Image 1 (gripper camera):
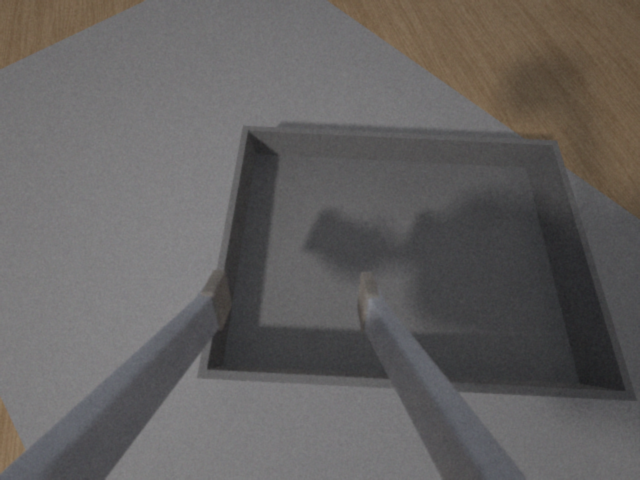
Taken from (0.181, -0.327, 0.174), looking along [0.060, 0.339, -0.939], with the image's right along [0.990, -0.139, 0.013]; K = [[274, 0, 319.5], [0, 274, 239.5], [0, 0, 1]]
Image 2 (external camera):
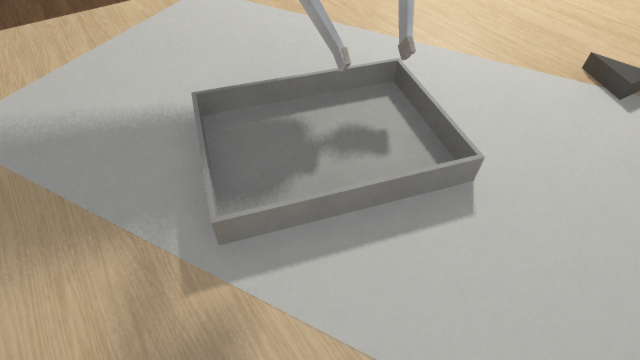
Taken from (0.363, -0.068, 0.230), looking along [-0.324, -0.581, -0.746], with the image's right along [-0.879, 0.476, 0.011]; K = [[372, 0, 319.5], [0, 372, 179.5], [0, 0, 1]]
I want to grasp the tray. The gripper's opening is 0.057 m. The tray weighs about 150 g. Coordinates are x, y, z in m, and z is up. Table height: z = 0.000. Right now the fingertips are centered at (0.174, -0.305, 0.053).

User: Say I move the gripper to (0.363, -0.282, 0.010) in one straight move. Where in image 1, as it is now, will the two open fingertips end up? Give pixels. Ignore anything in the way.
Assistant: (538, 226) and (624, 227)

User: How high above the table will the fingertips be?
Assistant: 0.010 m

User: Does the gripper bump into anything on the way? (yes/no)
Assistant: yes
